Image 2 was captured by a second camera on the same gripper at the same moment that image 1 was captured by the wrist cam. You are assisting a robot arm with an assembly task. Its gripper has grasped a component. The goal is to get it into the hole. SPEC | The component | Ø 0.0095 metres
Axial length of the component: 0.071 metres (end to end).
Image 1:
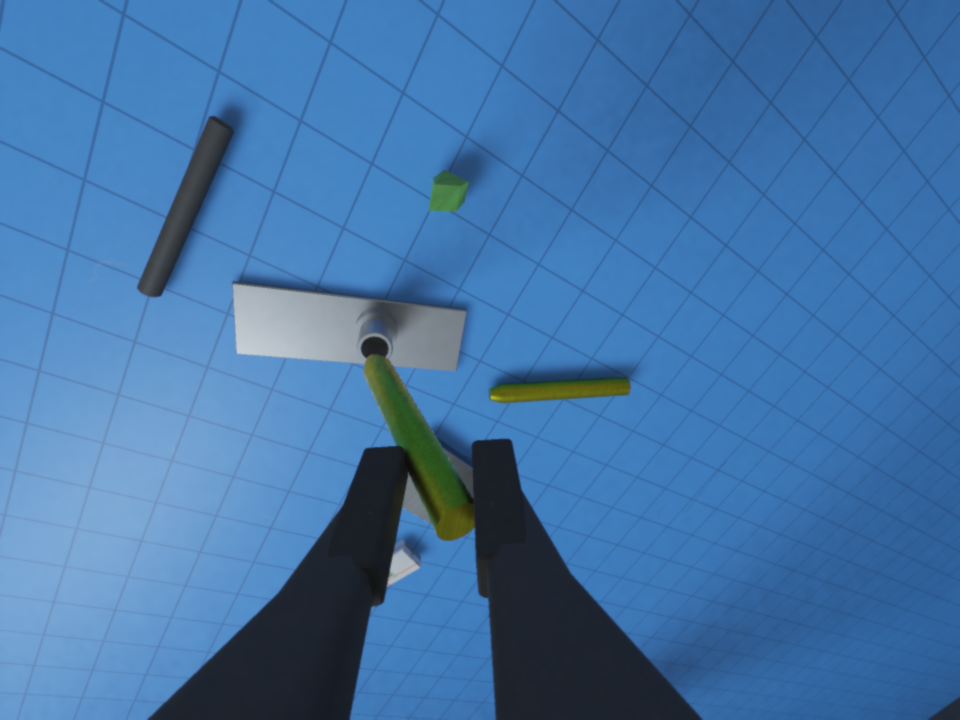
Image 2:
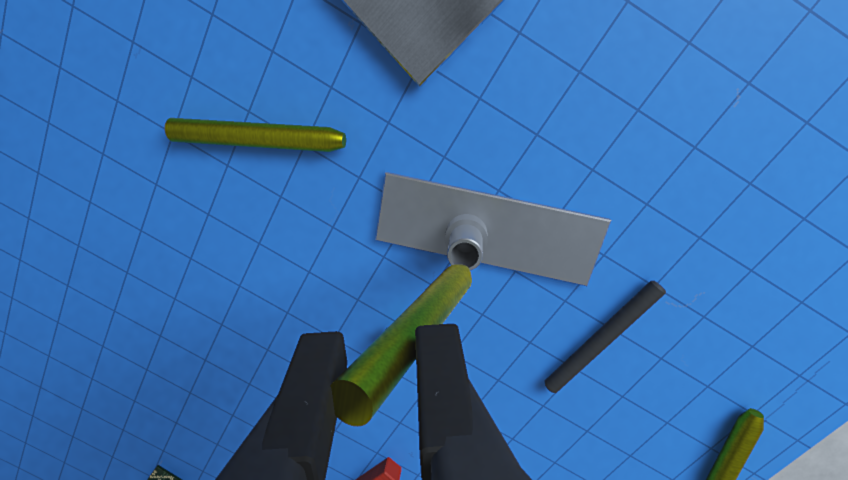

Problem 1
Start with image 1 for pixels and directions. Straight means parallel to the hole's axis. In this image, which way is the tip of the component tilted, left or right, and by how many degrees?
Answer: Left, 15 degrees
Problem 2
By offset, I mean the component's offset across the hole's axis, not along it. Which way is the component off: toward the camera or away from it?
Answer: Toward the camera, 0.9 mm.
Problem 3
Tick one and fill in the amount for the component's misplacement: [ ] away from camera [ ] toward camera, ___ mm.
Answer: Toward camera, 0.9 mm
